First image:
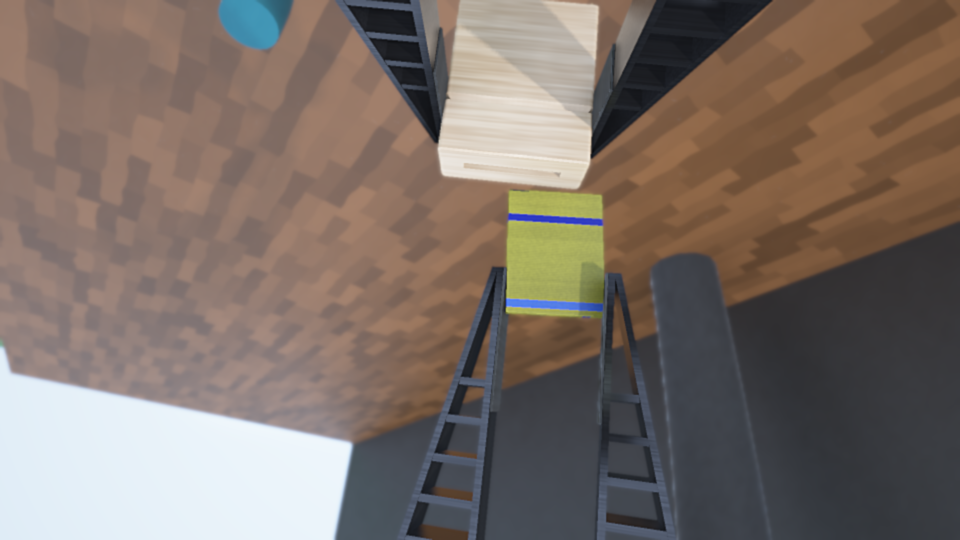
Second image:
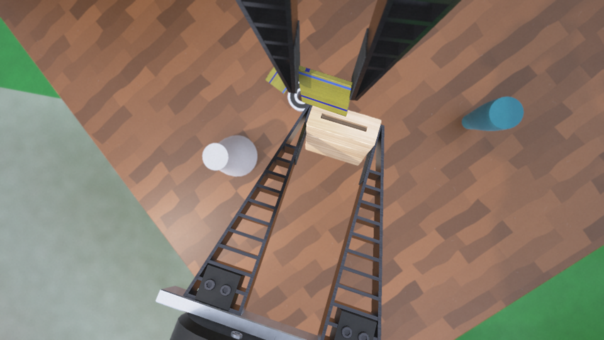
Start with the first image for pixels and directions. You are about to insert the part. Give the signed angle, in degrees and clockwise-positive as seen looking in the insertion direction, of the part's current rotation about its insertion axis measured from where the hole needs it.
+3.5°

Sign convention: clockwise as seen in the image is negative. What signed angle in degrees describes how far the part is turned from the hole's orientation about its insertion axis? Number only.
-3.5

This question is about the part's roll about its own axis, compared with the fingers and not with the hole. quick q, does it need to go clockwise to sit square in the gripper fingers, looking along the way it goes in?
no

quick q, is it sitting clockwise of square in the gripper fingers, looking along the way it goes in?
yes

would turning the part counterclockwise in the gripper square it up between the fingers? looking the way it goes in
yes

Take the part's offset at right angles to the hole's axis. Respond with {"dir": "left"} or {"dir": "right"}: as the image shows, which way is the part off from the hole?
{"dir": "right"}

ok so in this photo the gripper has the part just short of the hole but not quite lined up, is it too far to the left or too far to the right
too far to the right

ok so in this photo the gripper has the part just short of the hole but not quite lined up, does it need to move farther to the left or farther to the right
farther to the left

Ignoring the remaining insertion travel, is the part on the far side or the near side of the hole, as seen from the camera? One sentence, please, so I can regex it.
It is on the far side.

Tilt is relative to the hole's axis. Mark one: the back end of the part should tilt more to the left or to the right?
left

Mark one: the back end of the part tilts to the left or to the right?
right

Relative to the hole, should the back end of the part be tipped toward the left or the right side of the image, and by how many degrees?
Toward the left side, 4.0 degrees
